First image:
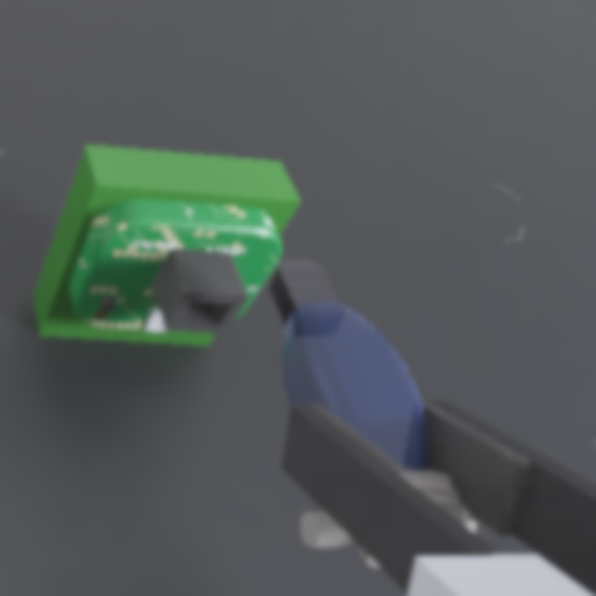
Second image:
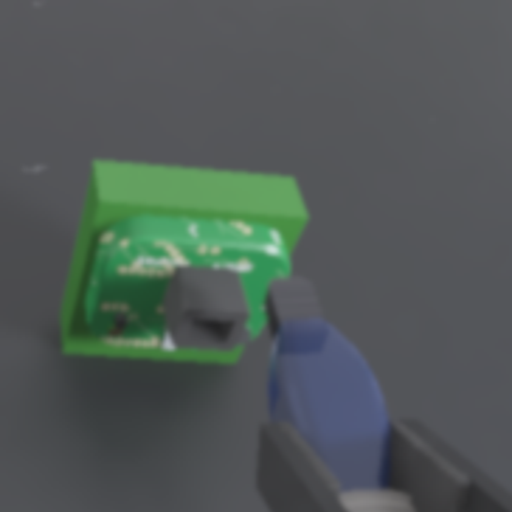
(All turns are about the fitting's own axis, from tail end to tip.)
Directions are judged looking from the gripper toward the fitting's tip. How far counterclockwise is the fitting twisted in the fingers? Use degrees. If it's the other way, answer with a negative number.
0.1
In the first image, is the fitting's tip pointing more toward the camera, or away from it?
away
